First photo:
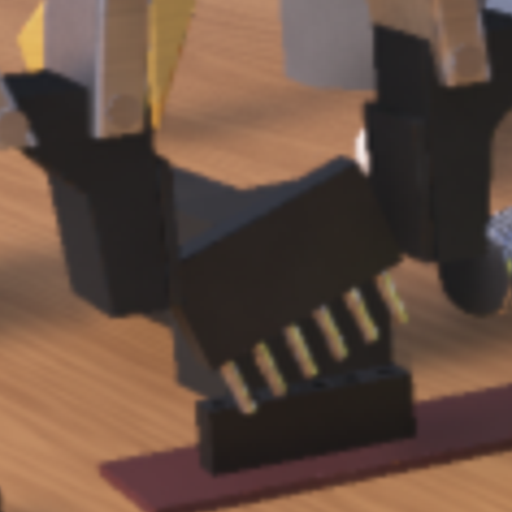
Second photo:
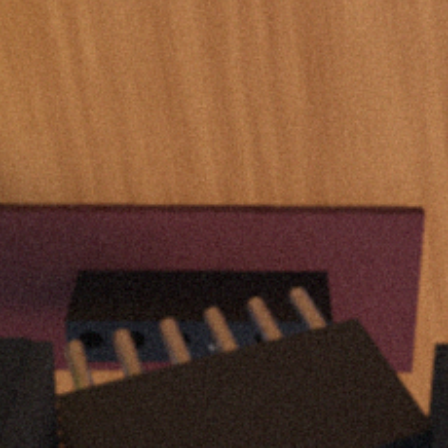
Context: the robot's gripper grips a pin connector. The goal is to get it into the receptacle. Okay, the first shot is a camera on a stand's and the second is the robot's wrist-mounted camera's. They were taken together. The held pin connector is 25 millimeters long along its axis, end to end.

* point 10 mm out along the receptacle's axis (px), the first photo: [299, 319]
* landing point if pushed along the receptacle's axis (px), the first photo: [328, 398]
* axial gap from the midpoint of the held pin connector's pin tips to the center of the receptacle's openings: 4.9 mm
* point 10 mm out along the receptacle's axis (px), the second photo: [194, 407]
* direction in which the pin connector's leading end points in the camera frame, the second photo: [-0.36, -0.32, 0.88]
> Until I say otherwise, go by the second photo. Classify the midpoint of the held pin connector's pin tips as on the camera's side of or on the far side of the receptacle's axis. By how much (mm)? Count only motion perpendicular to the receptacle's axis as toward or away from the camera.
camera's side, 6.9 mm
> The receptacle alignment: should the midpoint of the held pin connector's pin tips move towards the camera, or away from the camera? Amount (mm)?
away, 6.9 mm
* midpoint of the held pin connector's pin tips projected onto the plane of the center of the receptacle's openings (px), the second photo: [192, 292]
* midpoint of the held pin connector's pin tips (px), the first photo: [325, 364]
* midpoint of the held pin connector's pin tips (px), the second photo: [189, 321]
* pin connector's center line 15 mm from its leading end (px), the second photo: [235, 421]
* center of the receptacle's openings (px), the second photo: [199, 342]
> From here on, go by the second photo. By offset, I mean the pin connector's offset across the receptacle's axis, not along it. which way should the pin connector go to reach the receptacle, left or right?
right
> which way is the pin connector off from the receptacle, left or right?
left
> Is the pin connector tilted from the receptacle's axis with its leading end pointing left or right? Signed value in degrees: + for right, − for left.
-20
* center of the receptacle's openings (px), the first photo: [304, 387]
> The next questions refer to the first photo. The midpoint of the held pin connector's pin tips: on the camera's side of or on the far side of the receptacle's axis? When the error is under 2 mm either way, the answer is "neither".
camera's side
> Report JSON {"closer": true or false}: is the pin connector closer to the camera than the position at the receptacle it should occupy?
{"closer": true}
